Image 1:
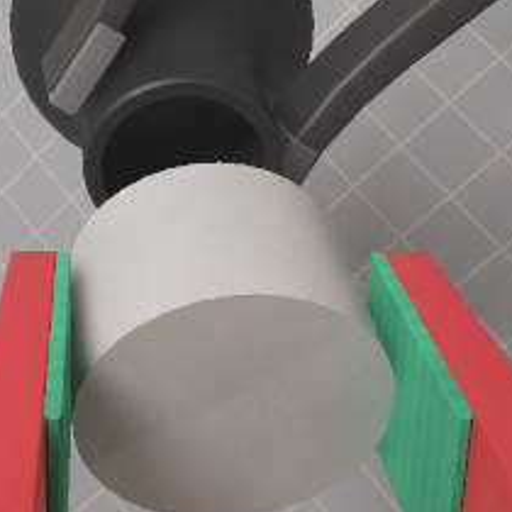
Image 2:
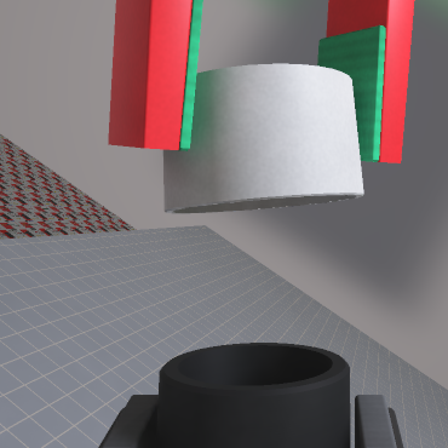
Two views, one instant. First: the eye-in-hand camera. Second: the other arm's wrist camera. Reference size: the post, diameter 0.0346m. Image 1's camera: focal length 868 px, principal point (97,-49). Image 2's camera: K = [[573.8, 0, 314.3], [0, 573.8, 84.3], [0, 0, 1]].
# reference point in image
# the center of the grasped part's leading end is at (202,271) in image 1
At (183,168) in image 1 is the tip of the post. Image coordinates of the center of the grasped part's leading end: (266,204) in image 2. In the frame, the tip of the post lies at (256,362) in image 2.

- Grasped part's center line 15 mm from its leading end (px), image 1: (222,361)
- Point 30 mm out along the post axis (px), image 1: (203,293)
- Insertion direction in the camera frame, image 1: [0.00, -0.35, 0.94]
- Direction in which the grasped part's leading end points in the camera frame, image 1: [-0.05, -0.41, 0.91]
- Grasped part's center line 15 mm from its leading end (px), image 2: (261,127)
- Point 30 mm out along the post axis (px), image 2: (259,197)
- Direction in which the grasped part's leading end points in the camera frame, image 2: [0.09, 0.97, -0.24]
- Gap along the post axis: 28.6 mm
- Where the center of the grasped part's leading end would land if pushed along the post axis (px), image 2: (263,366)
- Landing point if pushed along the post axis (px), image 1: (183,154)

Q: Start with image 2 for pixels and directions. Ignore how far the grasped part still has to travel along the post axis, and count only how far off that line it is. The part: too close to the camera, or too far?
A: Too close

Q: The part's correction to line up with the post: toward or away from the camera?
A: Away

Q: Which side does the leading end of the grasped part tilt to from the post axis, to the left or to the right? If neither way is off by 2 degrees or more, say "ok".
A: Right

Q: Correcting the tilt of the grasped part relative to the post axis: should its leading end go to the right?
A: No

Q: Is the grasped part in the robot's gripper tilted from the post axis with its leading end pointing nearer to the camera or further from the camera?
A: Nearer

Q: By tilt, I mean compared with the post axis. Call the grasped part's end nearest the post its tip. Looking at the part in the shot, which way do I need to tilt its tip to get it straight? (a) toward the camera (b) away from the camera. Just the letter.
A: b

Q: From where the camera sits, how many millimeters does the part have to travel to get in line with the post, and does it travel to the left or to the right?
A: 1.3 mm, to the left

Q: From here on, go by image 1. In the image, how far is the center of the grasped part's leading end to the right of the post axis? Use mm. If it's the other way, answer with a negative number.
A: 0.4

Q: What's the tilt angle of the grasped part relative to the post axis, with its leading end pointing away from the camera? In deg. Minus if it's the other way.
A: -4.6
